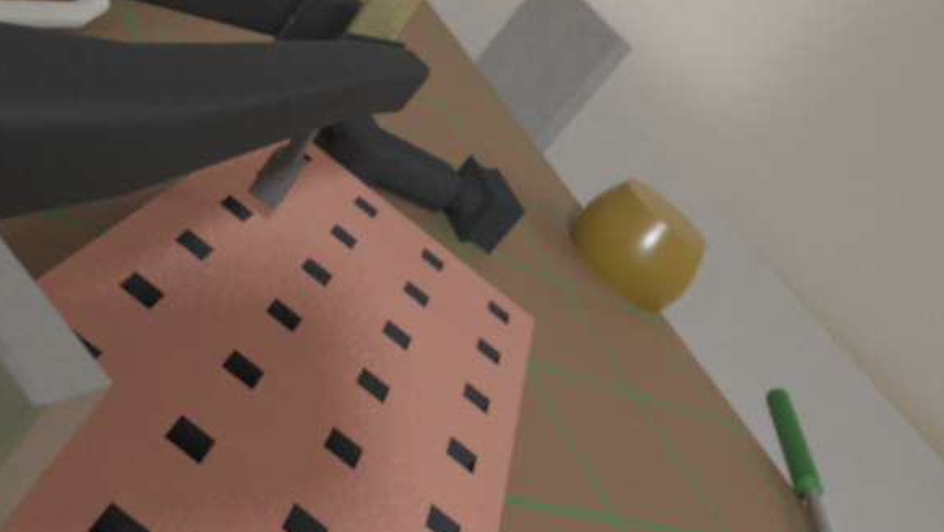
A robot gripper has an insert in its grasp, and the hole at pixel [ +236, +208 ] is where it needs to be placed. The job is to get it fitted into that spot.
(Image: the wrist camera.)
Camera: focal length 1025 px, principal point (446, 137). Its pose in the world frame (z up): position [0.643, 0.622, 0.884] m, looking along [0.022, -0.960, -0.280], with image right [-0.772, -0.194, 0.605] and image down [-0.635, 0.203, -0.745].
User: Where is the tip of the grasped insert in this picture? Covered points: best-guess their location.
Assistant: (264, 196)
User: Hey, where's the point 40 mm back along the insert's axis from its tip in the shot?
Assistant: (371, 32)
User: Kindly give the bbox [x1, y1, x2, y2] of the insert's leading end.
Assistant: [246, 182, 282, 210]
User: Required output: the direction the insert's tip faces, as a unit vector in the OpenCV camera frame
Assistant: [-0.55, 0.78, 0.31]
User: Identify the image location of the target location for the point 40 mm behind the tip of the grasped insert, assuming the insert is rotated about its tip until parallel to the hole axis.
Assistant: (384, 39)
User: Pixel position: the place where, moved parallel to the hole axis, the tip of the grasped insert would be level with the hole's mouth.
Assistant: (239, 229)
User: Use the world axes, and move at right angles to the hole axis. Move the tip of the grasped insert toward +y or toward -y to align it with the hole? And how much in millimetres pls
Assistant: -y, 6.5 mm
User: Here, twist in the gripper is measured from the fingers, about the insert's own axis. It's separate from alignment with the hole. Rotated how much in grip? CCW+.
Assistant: +19.1°
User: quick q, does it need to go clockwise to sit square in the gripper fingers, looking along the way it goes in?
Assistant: yes
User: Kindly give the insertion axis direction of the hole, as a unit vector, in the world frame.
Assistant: [0.00, 0.00, -1.00]
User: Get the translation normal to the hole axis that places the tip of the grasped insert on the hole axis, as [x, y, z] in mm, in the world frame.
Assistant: [4.0, -6.5, 0.0]
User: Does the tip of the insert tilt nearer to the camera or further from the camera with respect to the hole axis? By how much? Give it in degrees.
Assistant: Further, 1.4 degrees
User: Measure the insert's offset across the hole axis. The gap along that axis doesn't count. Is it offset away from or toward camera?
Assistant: Toward
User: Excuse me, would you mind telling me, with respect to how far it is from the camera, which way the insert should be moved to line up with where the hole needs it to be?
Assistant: Farther from the camera
